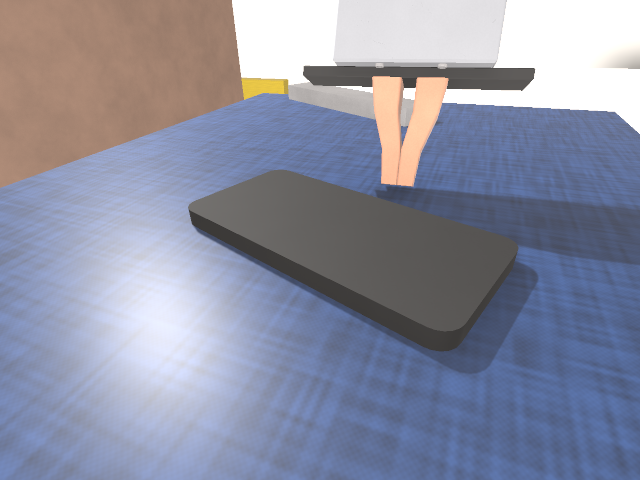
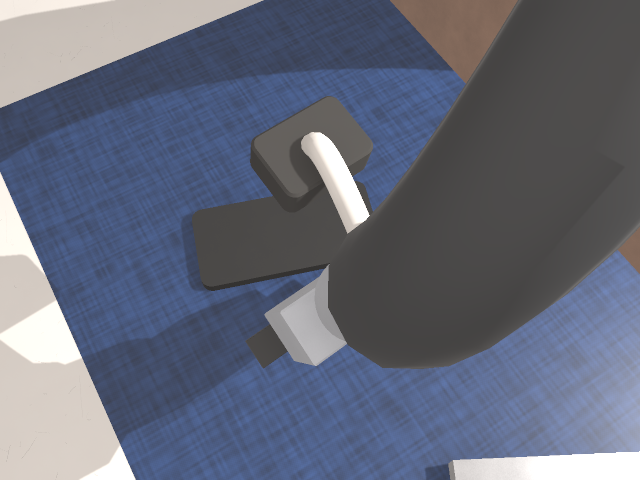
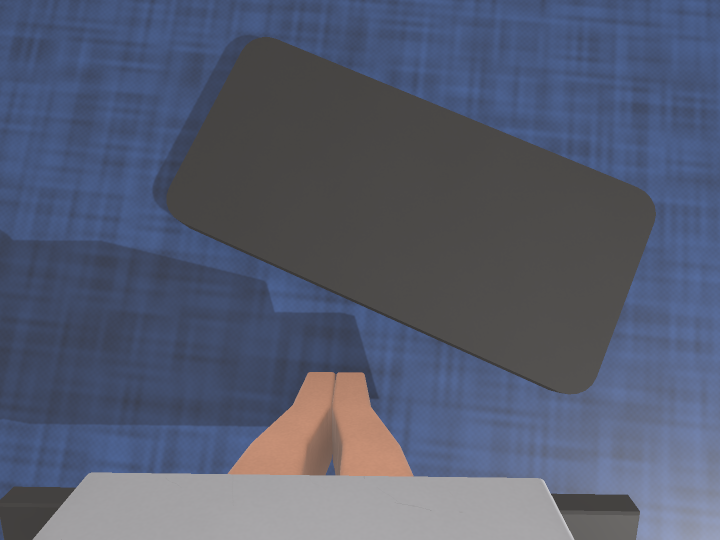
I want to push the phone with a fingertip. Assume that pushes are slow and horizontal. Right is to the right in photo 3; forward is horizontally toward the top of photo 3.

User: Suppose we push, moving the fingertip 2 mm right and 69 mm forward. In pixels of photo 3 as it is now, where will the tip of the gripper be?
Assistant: (343, 193)

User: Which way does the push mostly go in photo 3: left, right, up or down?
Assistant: up

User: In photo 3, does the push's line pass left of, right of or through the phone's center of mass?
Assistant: Left of it

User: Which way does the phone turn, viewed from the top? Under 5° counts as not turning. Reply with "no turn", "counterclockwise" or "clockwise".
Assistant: clockwise

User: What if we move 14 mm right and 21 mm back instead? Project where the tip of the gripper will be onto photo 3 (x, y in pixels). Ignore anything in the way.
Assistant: (379, 466)

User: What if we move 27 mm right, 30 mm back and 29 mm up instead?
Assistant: (432, 526)

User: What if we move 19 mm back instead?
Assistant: (335, 461)
